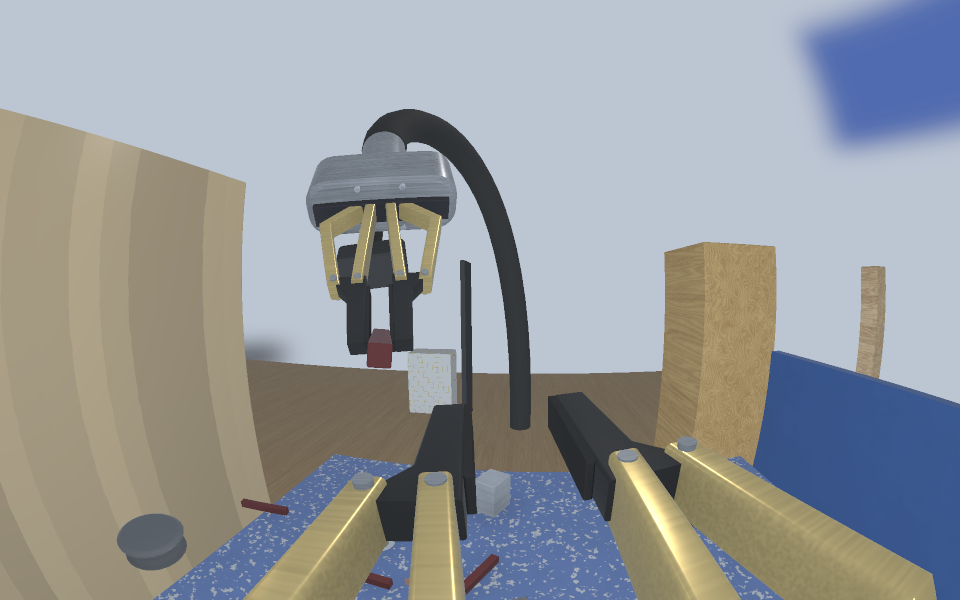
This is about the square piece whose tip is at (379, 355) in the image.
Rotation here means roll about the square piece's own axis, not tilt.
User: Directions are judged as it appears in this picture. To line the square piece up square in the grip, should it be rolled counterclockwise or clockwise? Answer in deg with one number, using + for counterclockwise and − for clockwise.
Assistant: 8
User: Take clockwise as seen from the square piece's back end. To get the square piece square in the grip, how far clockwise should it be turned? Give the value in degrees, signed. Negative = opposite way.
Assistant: 8
